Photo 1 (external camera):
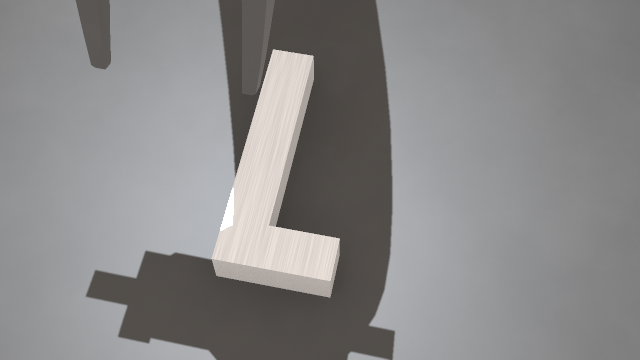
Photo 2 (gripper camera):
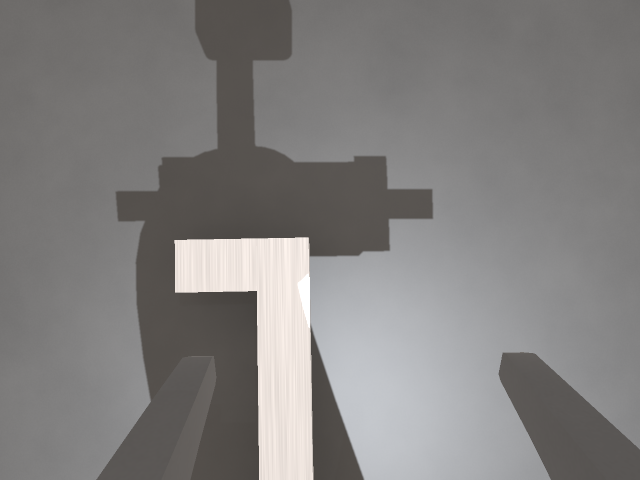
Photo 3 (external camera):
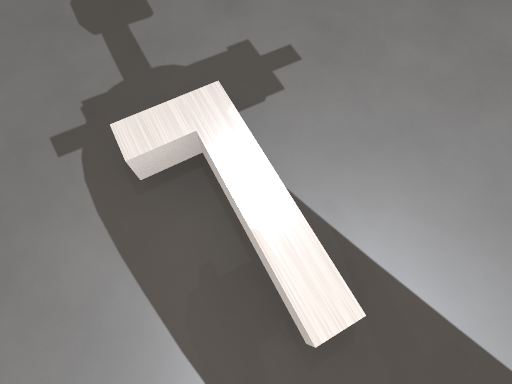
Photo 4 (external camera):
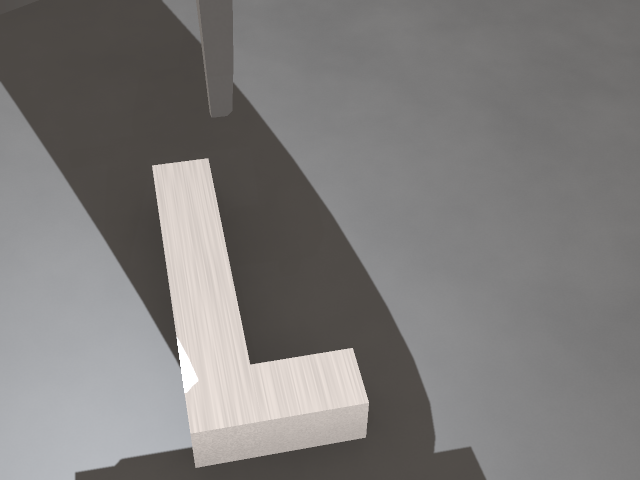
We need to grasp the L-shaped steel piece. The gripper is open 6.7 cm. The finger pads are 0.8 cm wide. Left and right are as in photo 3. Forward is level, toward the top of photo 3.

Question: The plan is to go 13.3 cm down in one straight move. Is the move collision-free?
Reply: No
